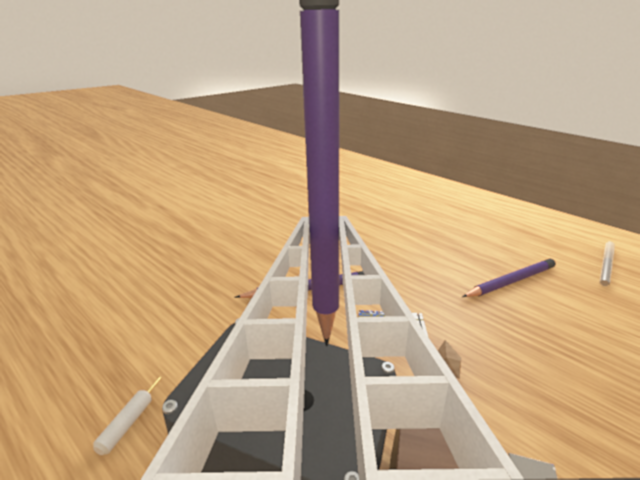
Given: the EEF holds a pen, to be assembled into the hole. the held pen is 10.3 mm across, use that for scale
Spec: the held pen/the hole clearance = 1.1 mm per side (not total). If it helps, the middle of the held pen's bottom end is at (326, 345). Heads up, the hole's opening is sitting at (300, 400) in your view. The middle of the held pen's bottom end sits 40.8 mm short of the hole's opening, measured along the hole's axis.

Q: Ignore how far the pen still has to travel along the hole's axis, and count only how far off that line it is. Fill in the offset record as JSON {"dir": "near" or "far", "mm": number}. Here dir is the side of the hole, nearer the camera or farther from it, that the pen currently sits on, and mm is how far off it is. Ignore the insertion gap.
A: {"dir": "near", "mm": 6.2}
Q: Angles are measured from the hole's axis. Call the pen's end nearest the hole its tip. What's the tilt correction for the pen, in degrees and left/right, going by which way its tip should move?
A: 3.2° left
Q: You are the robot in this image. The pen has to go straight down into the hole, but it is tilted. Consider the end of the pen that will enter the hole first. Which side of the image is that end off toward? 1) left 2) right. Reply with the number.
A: 2
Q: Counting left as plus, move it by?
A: 10.4 mm
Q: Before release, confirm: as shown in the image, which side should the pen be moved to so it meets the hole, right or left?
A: Left
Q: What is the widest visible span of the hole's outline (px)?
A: 27 px
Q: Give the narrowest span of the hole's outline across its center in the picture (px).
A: 23 px
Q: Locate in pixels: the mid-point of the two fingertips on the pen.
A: (324, 221)
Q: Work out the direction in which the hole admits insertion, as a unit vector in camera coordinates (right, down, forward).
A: [-0.03, 0.87, 0.50]
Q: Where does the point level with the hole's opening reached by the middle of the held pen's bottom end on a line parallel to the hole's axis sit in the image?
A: (323, 412)
